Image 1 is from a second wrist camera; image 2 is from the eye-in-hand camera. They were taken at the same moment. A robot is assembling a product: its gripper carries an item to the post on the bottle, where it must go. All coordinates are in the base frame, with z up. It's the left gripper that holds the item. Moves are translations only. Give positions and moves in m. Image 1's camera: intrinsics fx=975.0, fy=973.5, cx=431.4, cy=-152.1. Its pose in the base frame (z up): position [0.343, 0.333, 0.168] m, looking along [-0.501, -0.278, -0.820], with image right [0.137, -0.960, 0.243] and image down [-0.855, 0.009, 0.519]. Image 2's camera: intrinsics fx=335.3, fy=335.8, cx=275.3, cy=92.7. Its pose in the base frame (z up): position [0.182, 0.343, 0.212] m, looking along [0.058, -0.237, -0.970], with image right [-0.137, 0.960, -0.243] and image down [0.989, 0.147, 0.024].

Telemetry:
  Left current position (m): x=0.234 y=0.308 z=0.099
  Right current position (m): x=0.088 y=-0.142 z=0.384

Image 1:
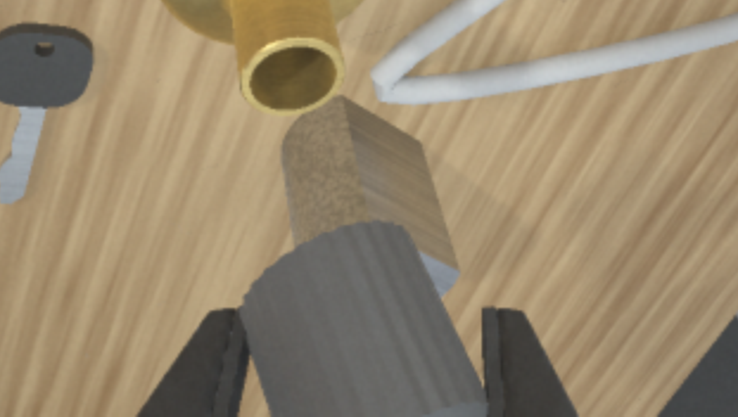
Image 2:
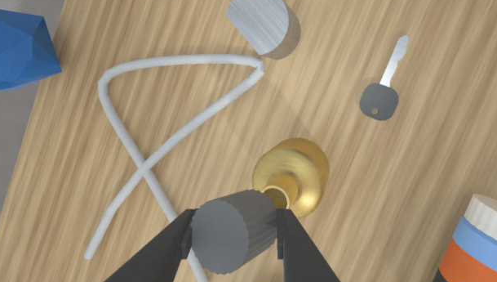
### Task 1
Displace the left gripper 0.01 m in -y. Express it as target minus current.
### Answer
x=0.000 y=-0.010 z=0.000
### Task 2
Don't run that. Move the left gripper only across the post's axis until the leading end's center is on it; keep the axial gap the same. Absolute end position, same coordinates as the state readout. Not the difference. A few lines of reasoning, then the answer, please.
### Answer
Now at x=0.234 y=0.308 z=0.099
Move by x=0.004 y=0.001 z=0.000
x: 0.234 + 0.004 = 0.238
y: 0.308 + 0.001 = 0.309
z: 0.099 + 0.000 = 0.099
=> x=0.238 y=0.309 z=0.099
